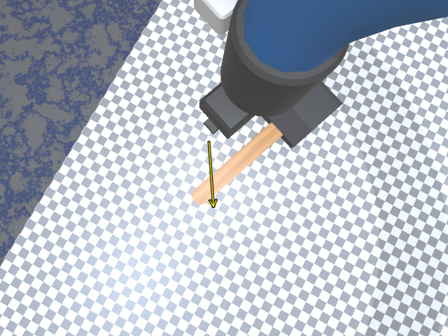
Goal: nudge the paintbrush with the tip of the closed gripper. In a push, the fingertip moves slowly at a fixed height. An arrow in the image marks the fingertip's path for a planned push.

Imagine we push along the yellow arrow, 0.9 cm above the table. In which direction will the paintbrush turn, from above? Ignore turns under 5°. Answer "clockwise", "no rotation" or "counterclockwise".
counterclockwise
